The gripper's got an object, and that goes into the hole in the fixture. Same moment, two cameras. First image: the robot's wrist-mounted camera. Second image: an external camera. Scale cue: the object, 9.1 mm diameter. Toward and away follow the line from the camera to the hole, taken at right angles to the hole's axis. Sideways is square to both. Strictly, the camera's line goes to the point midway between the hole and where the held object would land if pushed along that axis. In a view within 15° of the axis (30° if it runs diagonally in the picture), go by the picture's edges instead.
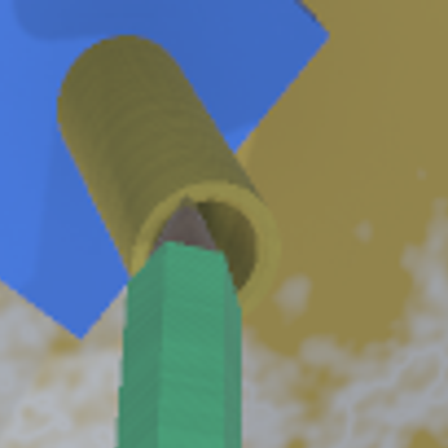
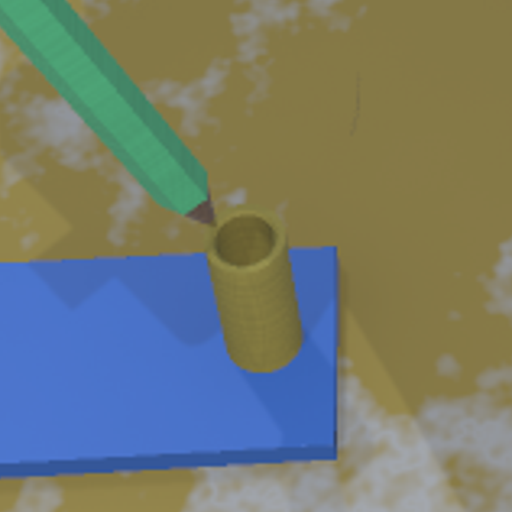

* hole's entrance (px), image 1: x=206, y=259
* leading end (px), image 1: x=187, y=201
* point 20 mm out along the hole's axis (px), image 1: x=267, y=369
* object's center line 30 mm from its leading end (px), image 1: x=181, y=380
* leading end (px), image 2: x=214, y=224
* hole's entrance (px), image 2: x=244, y=238
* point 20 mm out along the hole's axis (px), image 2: x=231, y=173
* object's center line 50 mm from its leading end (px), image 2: x=114, y=108
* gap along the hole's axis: 0 mm
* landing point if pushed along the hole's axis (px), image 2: x=214, y=225
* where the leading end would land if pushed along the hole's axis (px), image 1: x=186, y=200
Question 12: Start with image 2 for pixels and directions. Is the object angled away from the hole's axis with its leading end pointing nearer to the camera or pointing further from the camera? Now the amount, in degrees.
further, 8°
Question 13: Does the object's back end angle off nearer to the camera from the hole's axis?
yes
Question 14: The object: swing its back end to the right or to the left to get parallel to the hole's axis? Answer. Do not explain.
right
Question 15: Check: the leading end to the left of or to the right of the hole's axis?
left
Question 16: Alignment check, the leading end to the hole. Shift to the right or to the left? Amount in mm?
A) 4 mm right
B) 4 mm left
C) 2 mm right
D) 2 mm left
A
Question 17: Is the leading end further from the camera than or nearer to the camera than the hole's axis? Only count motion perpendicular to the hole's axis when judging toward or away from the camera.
further
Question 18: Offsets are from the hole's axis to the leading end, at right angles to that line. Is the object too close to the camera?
No.
